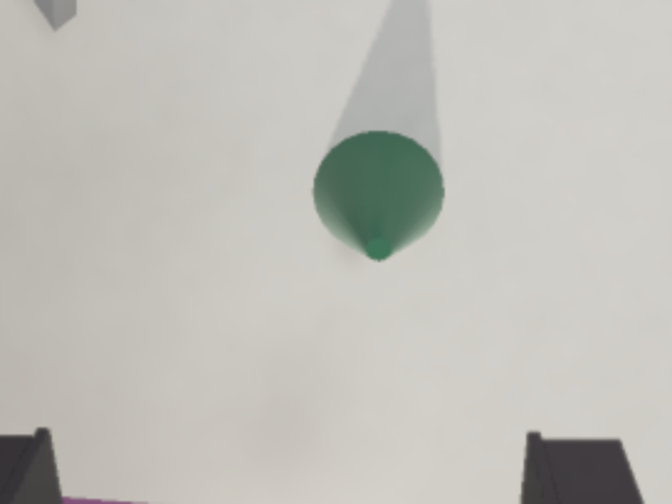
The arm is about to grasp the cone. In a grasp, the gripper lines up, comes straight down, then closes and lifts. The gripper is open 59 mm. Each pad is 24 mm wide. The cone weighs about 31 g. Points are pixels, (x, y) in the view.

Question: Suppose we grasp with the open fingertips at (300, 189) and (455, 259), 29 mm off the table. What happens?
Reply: It's held firmly, and lifts cleanly.
